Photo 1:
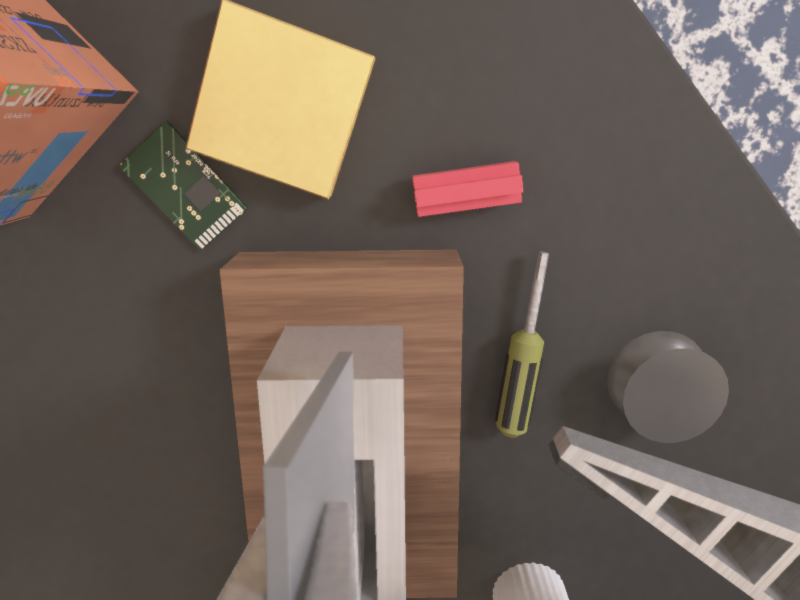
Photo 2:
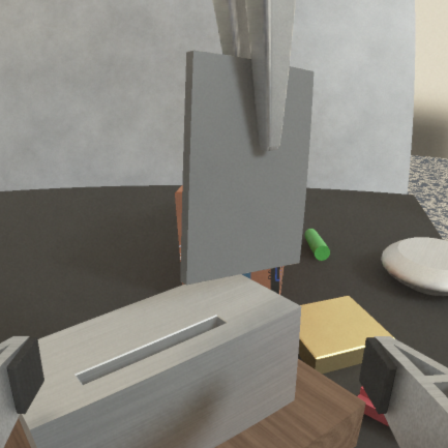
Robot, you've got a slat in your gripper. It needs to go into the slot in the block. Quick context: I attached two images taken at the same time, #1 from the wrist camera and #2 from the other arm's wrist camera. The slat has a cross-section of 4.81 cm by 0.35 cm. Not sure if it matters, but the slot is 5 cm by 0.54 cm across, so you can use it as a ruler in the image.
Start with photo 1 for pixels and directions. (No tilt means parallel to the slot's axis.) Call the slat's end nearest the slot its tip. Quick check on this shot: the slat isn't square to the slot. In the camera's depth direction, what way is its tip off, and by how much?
Away from the camera, 8°

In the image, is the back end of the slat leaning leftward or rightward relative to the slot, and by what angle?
Leftward, 4°

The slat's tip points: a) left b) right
b

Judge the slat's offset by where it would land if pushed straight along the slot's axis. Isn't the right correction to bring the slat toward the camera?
No

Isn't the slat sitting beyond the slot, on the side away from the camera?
No

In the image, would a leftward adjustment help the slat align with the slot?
No

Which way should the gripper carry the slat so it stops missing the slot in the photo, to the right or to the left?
It should carry it to the right.
